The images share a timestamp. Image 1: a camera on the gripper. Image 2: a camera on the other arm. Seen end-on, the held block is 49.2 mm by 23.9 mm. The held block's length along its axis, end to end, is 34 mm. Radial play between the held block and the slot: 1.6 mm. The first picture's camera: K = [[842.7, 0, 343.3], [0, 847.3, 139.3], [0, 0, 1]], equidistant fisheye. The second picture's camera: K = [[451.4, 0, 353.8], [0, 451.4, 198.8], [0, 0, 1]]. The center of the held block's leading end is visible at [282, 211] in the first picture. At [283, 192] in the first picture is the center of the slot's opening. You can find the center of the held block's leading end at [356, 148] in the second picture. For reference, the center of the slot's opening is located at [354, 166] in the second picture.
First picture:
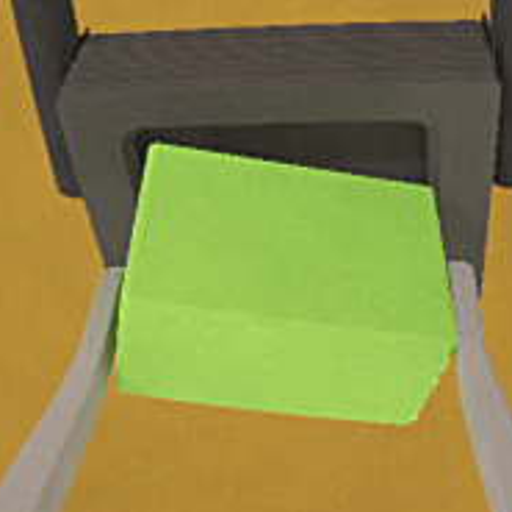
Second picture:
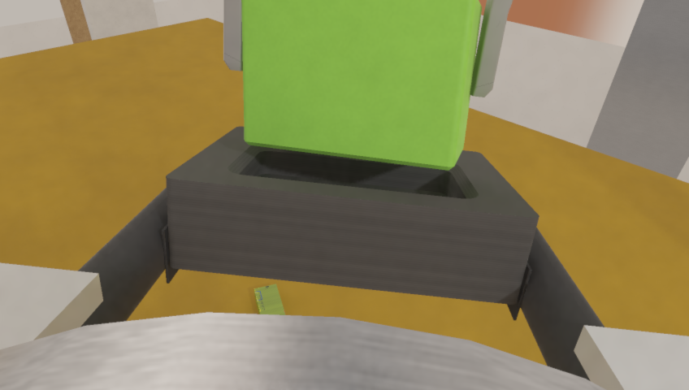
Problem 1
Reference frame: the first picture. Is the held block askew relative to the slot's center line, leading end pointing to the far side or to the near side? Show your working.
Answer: If it were straight, the held block would be seen about 43° from end-on
It's seen about 45° from end-on
Its back end leans 45 - 43 = 2° to the far side, so its leading end points to the near side
Answer: Near side
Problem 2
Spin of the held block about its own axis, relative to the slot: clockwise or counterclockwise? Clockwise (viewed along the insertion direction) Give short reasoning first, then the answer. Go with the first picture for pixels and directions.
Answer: Across its leading end, its midline runs from [150, 191] to [409, 230]
Matched to the slot, that would run from [152, 218] to [415, 204]
So it's rolled about 16° clockwise
Answer: Clockwise
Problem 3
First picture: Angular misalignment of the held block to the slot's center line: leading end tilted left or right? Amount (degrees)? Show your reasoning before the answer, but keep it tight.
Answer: Leading end at [282, 211]
30 mm back along its center line: [280, 350]
If it were straight, that would be at [270, 346]
The difference has a component of 10.3 px right
At about 6.57 px/mm, that's 10.3 / 6.57 = 1.6 mm
Its back end leans asin(1.6 / 30) = 3° that way, so its leading end points left
Answer: 3° left
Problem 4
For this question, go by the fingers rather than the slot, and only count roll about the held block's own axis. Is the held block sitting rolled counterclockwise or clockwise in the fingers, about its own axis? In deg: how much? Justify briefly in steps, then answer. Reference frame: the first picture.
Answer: Across its leading end, its midline runs from [150, 191] to [409, 230]
Square in the fingers, that would run from [152, 218] to [415, 204]
So it's rolled about 16° clockwise
Answer: 16° clockwise
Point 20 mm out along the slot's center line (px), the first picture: [276, 273]
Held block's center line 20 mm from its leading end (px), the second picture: [361, 62]
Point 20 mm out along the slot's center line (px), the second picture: [363, 83]
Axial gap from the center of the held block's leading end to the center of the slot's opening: 4.6 mm
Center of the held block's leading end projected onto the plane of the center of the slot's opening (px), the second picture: [354, 166]
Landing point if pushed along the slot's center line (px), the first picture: [283, 194]
